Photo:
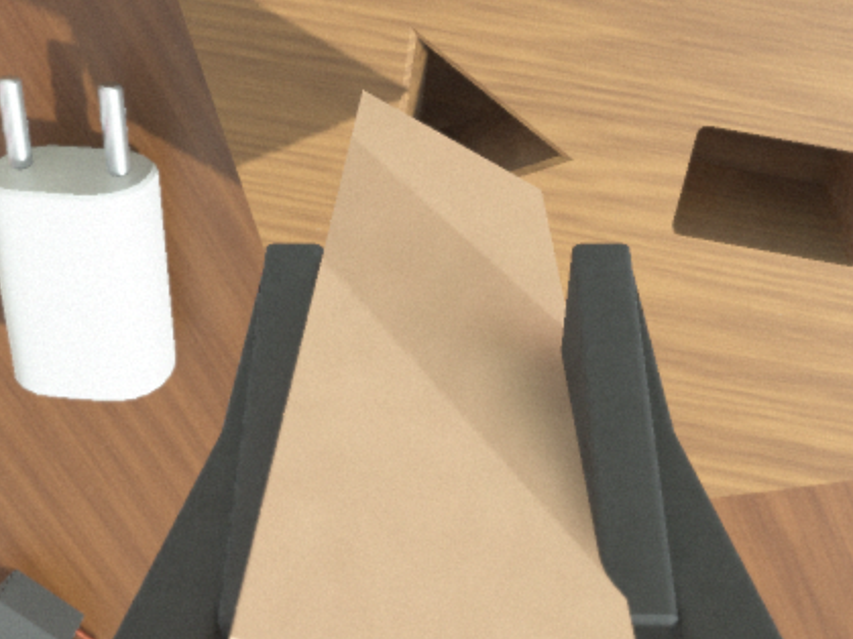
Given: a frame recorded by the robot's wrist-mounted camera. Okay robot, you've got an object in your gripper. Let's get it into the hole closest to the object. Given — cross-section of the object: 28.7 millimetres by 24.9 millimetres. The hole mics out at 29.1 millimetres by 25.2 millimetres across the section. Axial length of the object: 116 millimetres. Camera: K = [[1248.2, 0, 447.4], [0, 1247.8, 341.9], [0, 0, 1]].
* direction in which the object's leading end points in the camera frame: [0.00, -0.44, 0.90]

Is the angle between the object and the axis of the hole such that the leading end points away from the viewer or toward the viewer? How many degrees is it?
away, 6°

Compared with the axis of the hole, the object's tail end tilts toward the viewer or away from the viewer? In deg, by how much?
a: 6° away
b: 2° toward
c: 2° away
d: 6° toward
d
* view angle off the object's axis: 19°

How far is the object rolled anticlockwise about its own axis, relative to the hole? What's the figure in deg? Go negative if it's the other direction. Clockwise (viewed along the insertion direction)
9

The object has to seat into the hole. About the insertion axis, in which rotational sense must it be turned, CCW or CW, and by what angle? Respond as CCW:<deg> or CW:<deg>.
CW:9

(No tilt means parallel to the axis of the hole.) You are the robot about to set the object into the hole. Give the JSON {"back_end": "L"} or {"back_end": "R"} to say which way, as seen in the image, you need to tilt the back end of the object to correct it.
{"back_end": "L"}

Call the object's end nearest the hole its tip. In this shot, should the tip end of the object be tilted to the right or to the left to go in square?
It should be tilted to the right.
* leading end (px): (424, 190)
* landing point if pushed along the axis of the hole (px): (441, 134)
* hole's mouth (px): (455, 138)
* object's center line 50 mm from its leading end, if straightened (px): (368, 375)
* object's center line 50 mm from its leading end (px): (416, 343)

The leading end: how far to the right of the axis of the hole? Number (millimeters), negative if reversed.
-2.4
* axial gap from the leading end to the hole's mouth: 21.8 mm
